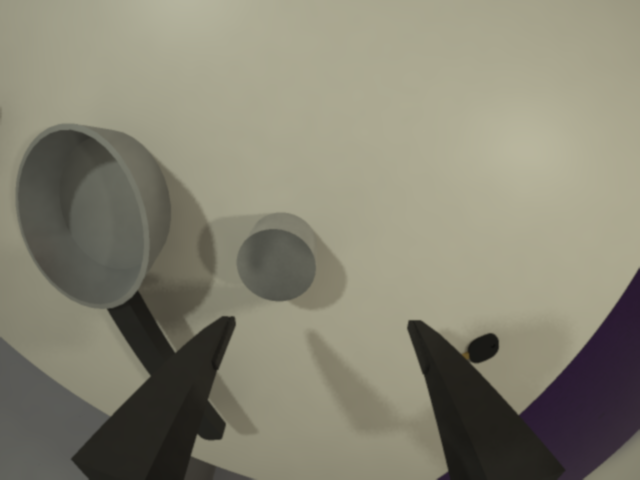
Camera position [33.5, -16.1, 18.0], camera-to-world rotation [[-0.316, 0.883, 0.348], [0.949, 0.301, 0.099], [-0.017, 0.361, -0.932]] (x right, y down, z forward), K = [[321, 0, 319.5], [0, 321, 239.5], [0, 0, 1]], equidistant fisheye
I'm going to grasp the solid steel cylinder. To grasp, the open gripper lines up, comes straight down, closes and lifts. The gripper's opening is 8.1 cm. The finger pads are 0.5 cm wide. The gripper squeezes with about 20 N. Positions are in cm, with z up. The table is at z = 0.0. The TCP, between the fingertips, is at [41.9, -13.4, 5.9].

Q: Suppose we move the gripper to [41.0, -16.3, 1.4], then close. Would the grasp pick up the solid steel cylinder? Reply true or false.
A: true

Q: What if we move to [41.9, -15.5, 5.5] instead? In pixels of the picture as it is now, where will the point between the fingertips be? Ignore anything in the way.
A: [279, 307]

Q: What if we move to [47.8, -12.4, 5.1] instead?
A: [305, 394]
